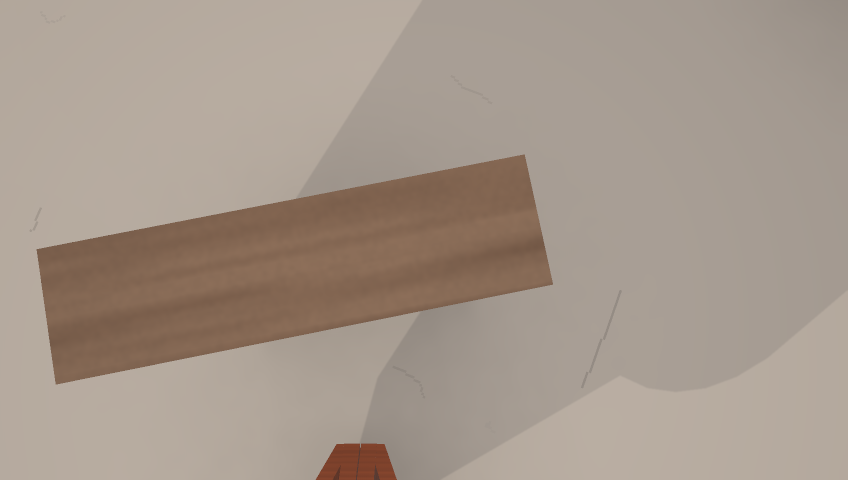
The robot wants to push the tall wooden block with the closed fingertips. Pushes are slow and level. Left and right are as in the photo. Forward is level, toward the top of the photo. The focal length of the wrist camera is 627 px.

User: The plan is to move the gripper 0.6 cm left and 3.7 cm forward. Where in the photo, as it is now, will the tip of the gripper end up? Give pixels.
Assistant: (331, 280)

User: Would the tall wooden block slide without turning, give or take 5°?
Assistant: No
